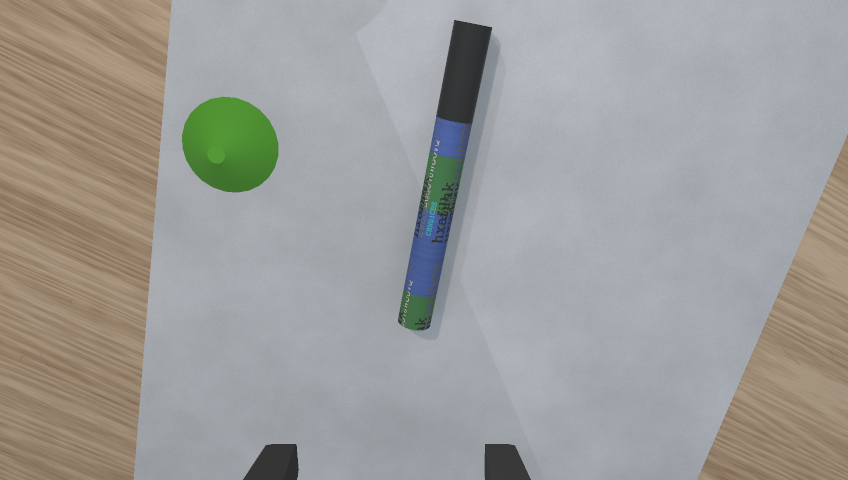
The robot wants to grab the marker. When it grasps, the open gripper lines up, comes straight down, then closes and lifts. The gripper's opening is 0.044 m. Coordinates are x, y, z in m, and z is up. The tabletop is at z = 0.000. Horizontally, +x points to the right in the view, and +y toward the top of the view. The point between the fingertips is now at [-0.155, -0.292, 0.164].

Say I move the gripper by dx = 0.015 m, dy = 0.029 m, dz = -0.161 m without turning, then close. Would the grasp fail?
No
